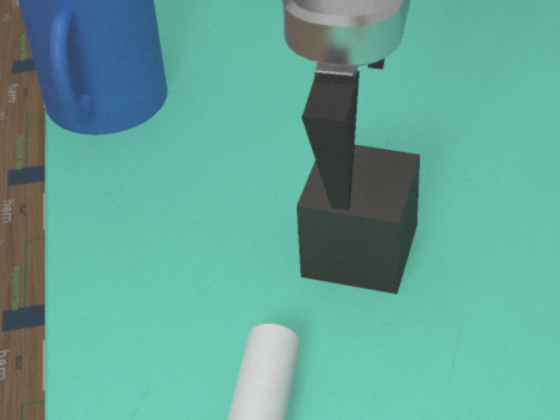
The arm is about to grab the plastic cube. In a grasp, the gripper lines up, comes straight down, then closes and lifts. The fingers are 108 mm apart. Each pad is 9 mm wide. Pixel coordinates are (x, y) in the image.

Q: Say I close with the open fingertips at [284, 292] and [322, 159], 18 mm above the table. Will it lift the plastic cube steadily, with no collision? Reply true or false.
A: false
